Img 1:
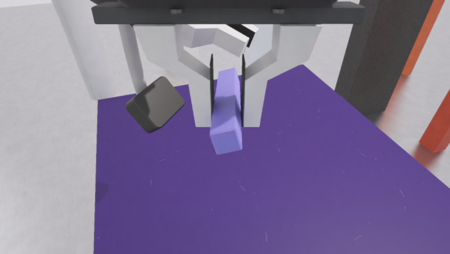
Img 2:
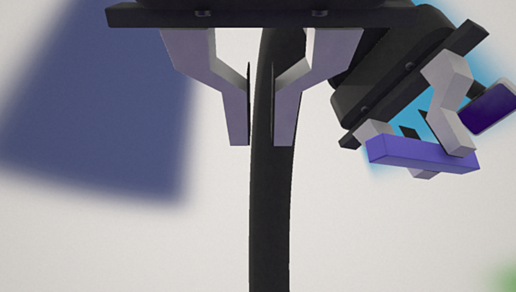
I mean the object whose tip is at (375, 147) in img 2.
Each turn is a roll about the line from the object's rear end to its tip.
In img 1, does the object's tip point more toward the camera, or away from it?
away
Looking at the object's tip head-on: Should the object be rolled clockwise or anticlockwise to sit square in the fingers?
anticlockwise
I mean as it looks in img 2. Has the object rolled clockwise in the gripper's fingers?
yes
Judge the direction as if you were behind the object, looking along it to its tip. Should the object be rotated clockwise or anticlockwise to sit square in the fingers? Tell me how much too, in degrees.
clockwise, 15.5°
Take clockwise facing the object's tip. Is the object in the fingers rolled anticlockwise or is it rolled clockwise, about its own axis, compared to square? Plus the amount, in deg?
clockwise, 15.5°
